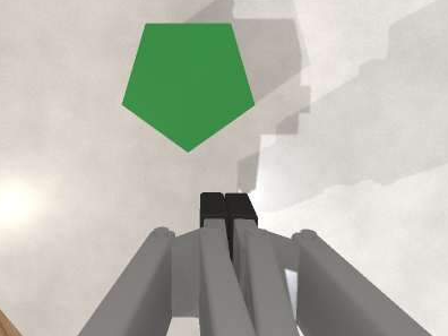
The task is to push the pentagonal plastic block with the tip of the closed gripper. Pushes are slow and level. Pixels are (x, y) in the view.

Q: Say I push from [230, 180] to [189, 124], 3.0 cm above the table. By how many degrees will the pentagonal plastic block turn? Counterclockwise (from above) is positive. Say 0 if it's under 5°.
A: -28
